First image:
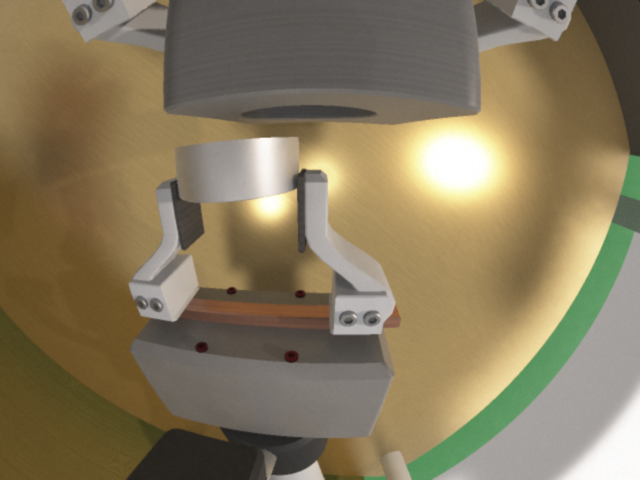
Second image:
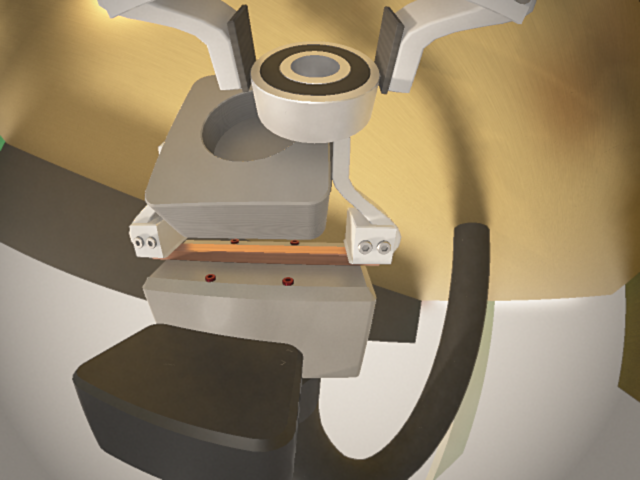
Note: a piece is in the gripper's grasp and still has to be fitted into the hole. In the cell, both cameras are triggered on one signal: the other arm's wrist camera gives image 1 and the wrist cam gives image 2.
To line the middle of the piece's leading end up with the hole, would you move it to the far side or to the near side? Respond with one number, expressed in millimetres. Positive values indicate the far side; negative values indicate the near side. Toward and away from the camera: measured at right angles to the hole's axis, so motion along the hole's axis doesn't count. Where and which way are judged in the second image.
+3

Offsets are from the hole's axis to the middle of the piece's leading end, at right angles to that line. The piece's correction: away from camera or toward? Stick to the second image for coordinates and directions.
Away from the camera.

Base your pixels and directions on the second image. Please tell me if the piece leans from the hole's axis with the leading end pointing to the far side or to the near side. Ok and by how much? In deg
0 deg
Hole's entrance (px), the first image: (308, 113)
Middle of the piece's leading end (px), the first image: (236, 140)
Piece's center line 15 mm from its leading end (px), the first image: (239, 186)
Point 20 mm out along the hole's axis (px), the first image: (309, 178)
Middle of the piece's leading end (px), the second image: (314, 103)
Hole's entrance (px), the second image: (252, 119)
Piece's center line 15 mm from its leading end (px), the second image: (315, 66)
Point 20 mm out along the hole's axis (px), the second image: (242, 75)
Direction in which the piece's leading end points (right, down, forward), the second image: [0.01, 0.35, 0.94]
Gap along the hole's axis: 7 mm
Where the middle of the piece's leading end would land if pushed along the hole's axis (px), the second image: (314, 118)
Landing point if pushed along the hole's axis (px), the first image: (235, 118)
